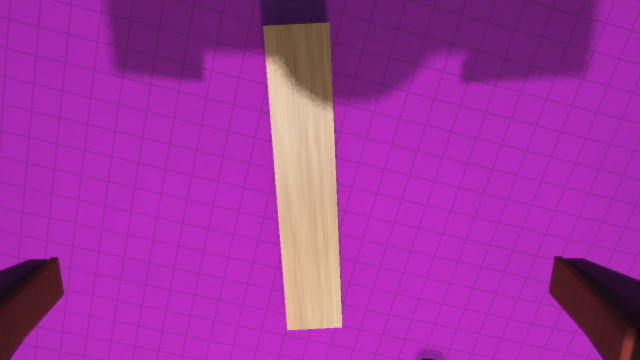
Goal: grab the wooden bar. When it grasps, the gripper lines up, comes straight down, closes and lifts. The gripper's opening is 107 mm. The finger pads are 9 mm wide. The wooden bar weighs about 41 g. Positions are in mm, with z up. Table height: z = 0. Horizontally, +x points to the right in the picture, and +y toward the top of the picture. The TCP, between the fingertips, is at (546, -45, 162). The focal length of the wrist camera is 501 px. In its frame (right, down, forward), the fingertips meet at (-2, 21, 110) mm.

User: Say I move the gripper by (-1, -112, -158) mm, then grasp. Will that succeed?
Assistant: Yes.
